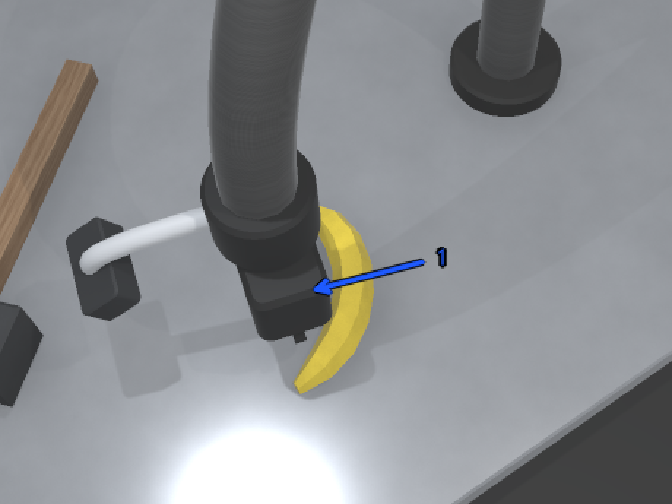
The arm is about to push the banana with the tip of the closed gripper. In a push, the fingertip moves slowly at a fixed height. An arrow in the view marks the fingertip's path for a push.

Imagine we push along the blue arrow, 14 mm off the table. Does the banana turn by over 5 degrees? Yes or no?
Yes
